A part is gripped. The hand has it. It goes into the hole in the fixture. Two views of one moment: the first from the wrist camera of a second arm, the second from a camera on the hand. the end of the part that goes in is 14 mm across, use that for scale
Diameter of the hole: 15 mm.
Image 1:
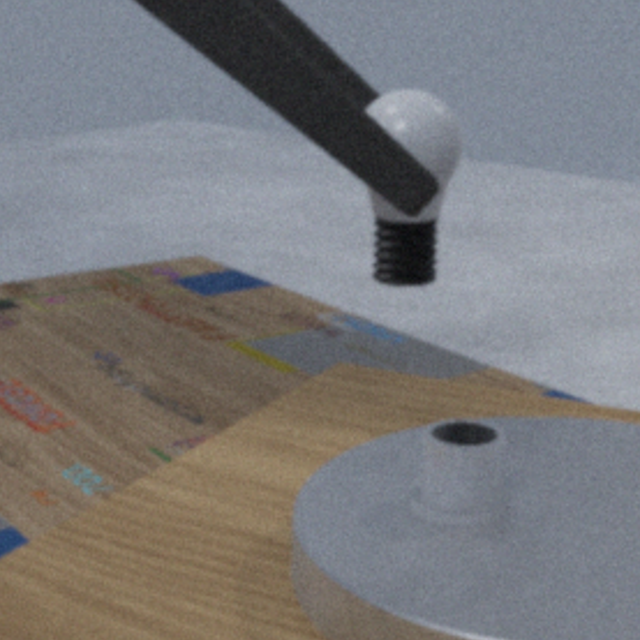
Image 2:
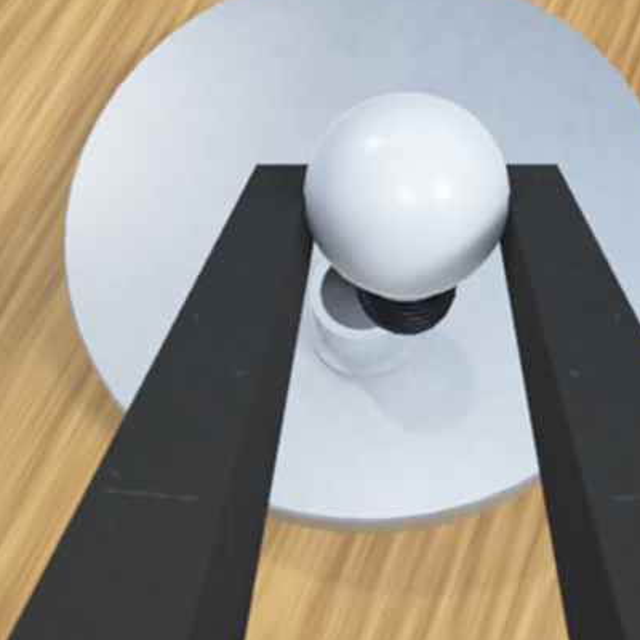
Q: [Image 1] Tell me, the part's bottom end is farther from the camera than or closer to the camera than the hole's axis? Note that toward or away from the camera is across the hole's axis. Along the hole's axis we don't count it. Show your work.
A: Image 1: leading end at (404, 279), hole at (464, 433)
Image 2: leading end at (406, 289), hole at (361, 290)
Let g be the gap along the axis, d the offset away from image 1's camera, and s the offset to the right in image 1
s ≈ -14.6 mm
In image 1 it looks 31.9 mm out along the axis: 0.93 g + 0.36 d + 0.01 s = 31.9
In image 2 it looks 6.0 mm across the axis (right is positive): -1.0 d + 0.09 s = 6.0
Solving: g = 37.3 mm, d = -7.3 mm
=> Closer

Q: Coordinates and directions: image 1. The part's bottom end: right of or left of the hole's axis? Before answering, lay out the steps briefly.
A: Leading end at (404, 279), hole at (464, 433)
Gap along the axis ≈ 37.1 mm
Pushed straight in, it lands at (398, 442)
Its miss has a component of 66.0 px left
Scale that way ≈ 4.52 px/mm
Offset = 66.0 / 4.52 = 14.6 mm
=> Left
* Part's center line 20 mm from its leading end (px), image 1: (407, 186)
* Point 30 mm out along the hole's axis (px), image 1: (471, 305)
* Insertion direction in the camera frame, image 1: [-0.02, 0.99, 0.16]
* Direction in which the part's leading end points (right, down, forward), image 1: [-0.01, 0.99, 0.16]
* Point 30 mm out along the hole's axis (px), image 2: (353, 218)
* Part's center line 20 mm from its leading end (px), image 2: (406, 228)
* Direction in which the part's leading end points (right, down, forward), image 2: [0.00, 0.42, 0.91]
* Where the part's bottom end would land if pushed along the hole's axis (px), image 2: (406, 367)

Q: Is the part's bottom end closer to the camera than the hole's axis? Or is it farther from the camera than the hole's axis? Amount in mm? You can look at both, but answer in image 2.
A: 14.8 mm closer
